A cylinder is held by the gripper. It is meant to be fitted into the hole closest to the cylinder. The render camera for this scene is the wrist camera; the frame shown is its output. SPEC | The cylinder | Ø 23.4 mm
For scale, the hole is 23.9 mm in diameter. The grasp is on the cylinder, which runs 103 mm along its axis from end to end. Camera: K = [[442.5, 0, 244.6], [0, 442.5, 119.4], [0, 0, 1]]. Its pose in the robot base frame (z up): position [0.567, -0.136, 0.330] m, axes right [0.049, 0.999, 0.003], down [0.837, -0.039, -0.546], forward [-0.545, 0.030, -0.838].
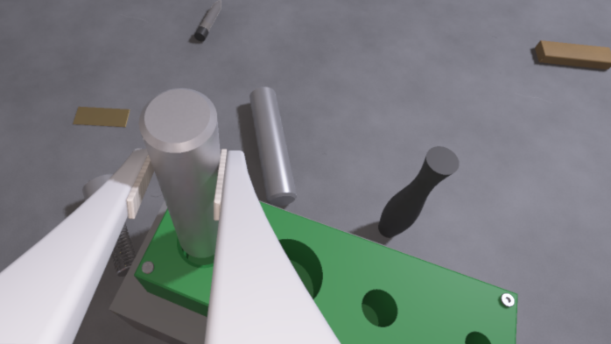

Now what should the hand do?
It's lined up and straight, so push it straight in.
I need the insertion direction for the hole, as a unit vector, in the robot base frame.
[0.00, 0.00, -1.00]
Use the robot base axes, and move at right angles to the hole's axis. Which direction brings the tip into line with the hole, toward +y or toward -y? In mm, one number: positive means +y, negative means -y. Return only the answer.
0.0
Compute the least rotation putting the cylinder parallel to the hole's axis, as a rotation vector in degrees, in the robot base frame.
[0, 1, 0]
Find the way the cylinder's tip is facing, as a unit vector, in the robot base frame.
[0.02, 0.00, -1.00]
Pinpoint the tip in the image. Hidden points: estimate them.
(203, 235)
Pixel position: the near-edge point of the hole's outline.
(209, 263)
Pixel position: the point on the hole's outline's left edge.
(181, 246)
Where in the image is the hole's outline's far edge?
(199, 218)
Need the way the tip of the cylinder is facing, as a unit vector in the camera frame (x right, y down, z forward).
[-0.01, 0.56, 0.83]
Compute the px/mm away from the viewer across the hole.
1.9
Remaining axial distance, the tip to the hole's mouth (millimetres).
8.2 mm
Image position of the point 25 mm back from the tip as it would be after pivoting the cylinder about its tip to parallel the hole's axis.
(198, 216)
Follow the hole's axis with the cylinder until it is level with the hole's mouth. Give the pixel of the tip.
(204, 240)
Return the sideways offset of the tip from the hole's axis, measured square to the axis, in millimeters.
0.2
